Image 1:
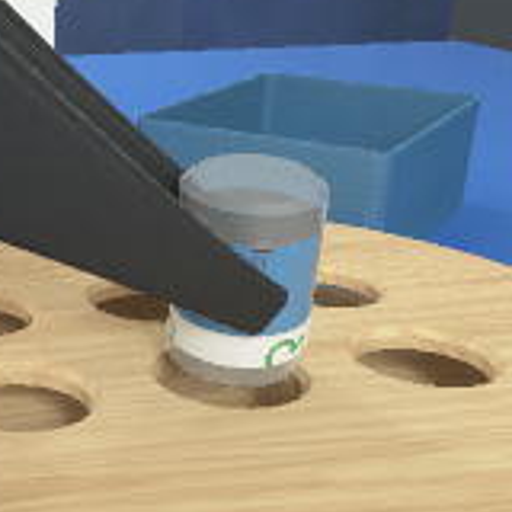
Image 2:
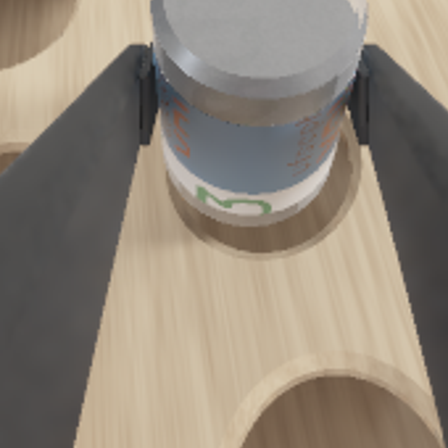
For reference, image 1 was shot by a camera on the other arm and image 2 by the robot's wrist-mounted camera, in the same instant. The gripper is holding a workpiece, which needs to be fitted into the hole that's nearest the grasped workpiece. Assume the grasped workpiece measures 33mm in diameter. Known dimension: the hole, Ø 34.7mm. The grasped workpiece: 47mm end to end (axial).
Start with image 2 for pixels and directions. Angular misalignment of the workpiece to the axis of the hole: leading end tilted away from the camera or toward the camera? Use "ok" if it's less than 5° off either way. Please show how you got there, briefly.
If it were straight, the workpiece would be seen about 29° from end-on
It's seen about 27° from end-on
Its back end leans 29 - 27 = 2° toward the camera, so its leading end points away from the camera
Final answer: ok
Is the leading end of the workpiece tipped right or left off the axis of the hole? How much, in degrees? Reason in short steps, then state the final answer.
Leading end at [247, 143]
30 mm back along its center line: [254, 57]
If it were straight, that would be at [231, 53]
The difference has a component of 22.5 px right
At about 5.98 px/mm, that's 22.5 / 5.98 = 3.8 mm
Its back end leans asin(3.8 / 30) = 7° that way, so its leading end points left
Final answer: left, 7°
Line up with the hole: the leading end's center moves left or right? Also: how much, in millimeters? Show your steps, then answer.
Leading end at [247, 143], hole at [262, 156]
Gap along the axis ≈ 3.4 mm
Pushed straight in, it lands at [249, 151]
Its miss has a component of 12.5 px left
Scale that way ≈ 5.05 px/mm
Offset = 12.5 / 5.05 = 2.5 mm
Final answer: right, 2.5 mm
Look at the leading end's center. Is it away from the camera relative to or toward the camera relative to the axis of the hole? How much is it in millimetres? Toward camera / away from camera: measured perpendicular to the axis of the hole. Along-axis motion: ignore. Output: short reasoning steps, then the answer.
Image 2: leading end at [247, 143], hole at [262, 156]
Image 1: leading end at [233, 356], hole at [230, 373]
Let g be the gap along the axis, d the offset away from image 2's camera, and s the offset to the right in image 2
s ≈ -2.5 mm
In image 2 it looks 2.8 mm out along the axis: 0.46 g + 0.89 d + 0.02 s = 2.8
In image 1 it looks 4.2 mm out along the axis: 0.91 g + 0.16 d - 0.37 s = 4.2
Solving: g = 3.3 mm, d = 1.5 mm
Final answer: away, 1.5 mm
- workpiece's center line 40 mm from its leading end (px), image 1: [251, 206]
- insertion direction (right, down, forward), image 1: [-0.01, 0.92, 0.40]
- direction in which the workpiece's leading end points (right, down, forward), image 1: [0.01, 0.86, 0.51]
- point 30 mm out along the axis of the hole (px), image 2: [249, 70]
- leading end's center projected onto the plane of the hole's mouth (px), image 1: [232, 368]
